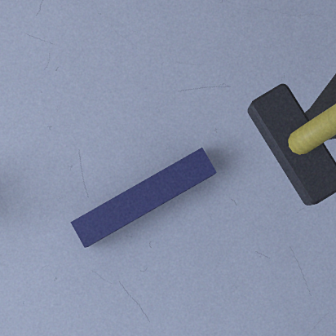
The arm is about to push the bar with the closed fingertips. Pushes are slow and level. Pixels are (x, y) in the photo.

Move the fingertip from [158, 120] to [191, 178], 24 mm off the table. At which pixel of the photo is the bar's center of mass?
[144, 197]

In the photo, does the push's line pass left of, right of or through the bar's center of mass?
Right of it

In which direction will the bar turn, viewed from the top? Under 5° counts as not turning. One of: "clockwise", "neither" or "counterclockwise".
clockwise
